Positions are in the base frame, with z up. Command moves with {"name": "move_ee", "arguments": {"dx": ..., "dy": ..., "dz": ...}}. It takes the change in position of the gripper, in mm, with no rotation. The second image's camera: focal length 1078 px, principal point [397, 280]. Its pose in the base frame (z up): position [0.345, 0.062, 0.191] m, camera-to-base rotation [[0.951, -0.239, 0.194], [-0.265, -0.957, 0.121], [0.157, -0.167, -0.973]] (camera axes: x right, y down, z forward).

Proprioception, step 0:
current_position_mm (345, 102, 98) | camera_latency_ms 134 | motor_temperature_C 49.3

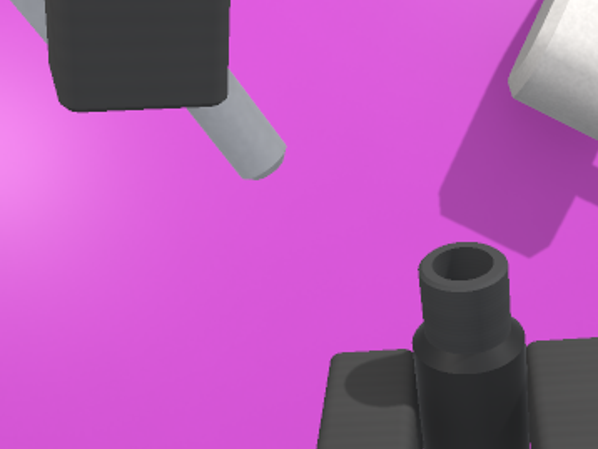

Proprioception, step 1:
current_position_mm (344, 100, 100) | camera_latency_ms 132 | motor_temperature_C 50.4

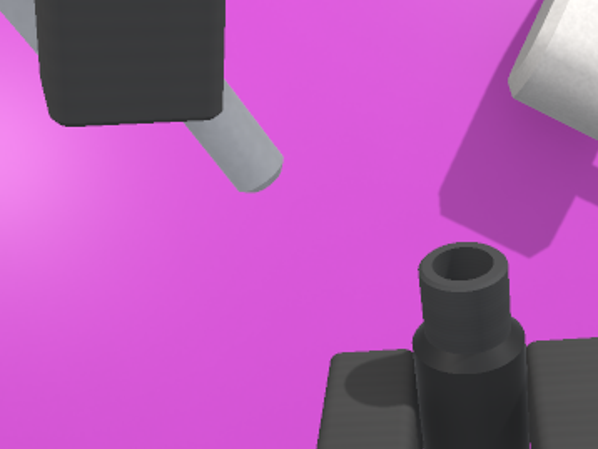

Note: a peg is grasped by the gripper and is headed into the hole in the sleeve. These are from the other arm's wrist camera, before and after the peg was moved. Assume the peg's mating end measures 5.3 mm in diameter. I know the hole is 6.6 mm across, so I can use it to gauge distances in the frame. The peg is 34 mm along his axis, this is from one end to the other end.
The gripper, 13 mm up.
{"name": "move_ee", "arguments": {"dx": 0, "dy": 0, "dz": 13}}
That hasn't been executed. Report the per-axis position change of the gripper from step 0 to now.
(-1, -2, 2)
